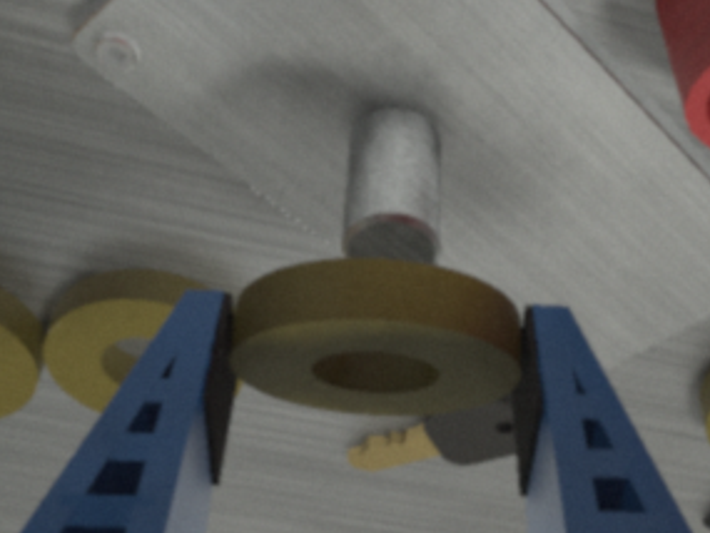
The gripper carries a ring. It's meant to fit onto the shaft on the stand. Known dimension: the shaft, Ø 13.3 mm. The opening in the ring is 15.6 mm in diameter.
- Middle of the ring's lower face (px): (379, 316)
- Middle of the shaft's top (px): (391, 253)
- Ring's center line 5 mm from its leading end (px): (376, 354)
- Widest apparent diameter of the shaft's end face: 88 px
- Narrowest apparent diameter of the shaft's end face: 62 px
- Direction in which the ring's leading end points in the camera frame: [0.03, -0.89, 0.45]
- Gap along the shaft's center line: 11 mm
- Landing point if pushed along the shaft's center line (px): (381, 253)
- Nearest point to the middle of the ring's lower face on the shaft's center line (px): (389, 316)
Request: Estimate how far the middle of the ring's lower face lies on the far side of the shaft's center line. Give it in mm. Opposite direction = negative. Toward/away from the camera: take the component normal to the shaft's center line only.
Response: 0
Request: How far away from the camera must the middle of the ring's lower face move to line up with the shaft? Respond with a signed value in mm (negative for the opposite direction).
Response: 0
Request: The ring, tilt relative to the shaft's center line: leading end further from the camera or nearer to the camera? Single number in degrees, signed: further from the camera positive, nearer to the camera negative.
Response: -19.9
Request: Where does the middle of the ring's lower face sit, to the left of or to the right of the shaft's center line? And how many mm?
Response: Left, 1 mm
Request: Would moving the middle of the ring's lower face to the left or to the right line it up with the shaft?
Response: Right
